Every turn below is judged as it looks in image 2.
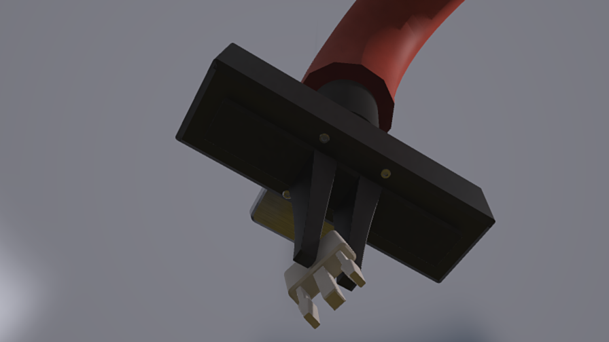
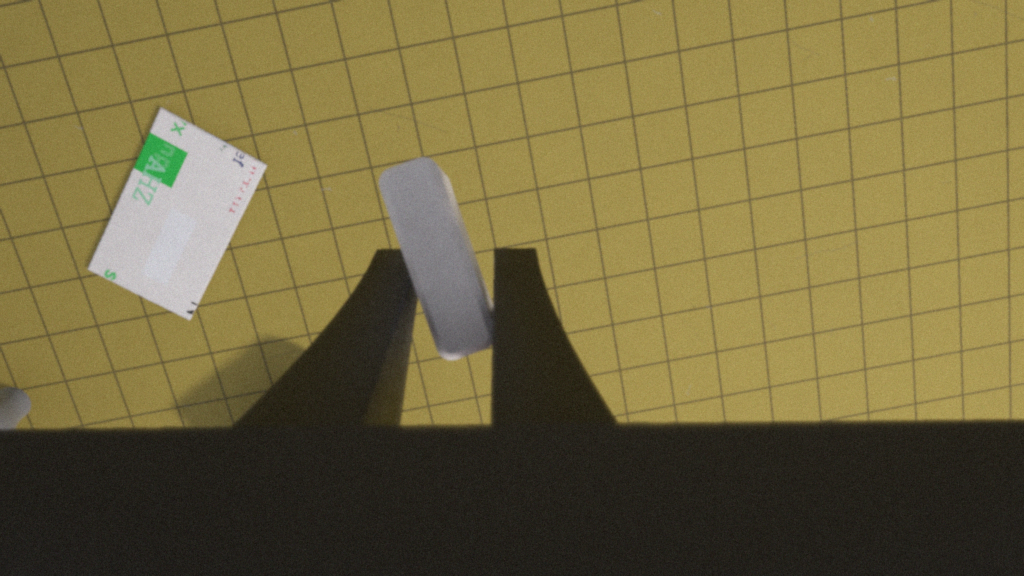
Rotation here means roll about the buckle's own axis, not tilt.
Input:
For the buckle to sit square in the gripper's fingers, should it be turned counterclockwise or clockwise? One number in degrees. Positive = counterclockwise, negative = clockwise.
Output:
-19
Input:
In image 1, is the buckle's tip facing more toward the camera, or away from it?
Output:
toward
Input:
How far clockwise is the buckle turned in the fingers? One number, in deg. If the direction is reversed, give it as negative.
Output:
-19
